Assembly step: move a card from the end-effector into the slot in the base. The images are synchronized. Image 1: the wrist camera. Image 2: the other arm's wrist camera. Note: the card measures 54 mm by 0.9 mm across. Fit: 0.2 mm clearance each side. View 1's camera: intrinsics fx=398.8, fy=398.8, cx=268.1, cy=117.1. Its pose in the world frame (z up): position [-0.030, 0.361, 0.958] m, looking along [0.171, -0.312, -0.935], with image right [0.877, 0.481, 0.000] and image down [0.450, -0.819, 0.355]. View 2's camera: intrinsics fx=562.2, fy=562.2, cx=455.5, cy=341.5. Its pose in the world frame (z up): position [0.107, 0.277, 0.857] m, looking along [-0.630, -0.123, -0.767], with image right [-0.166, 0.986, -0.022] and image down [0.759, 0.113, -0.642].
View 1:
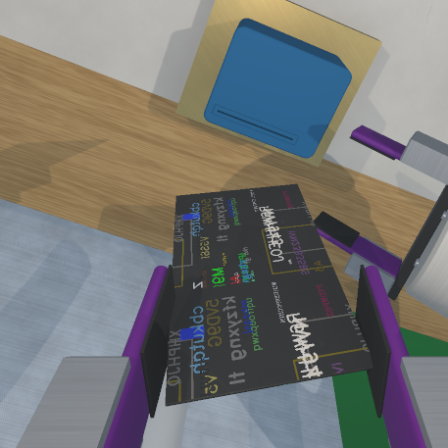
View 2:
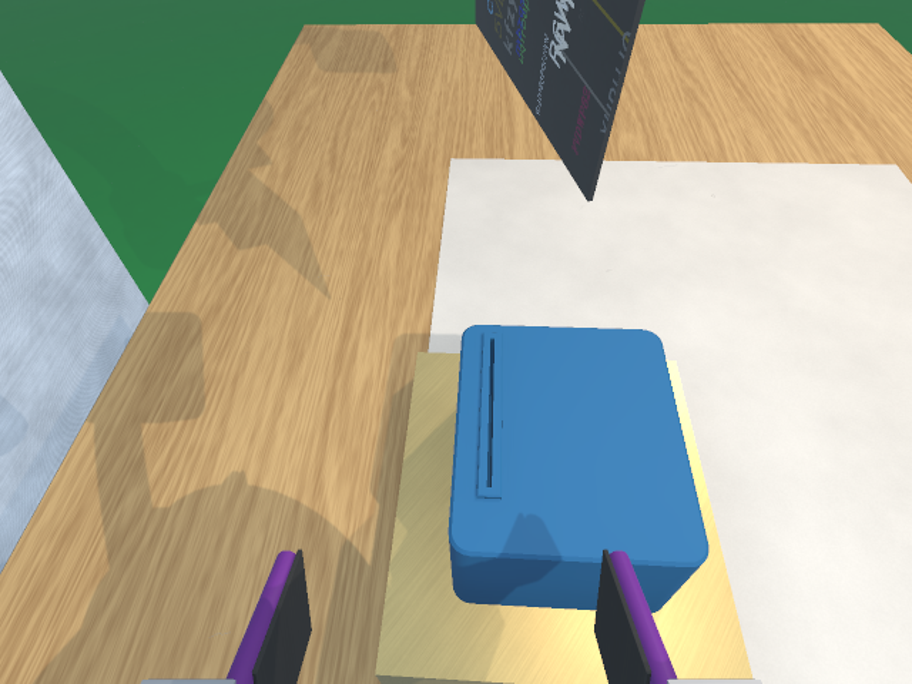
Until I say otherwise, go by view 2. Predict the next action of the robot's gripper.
Tilt the card's tail end 11° further from the camera, pivoting on its tip. Roll it 23° clockwise, as seen from its tail end. Move the card 3.9 mm to the left and 7.2 mm nearer to the camera. Then guide it straight in.
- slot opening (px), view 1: (255, 125)
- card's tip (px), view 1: (238, 190)
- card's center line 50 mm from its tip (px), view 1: (254, 276)
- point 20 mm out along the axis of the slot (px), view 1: (254, 137)
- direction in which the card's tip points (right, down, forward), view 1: [-0.18, -0.41, 0.89]
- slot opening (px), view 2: (491, 405)
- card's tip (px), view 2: (526, 101)
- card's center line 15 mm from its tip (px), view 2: (534, 24)
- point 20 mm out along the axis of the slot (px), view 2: (492, 365)
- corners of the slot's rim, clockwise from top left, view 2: (490, 340), (494, 340), (491, 484), (486, 483)
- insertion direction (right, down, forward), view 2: [0.02, 0.64, 0.77]
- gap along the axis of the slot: 93.4 mm
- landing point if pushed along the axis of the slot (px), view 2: (504, 387)
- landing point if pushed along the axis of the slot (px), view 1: (248, 116)
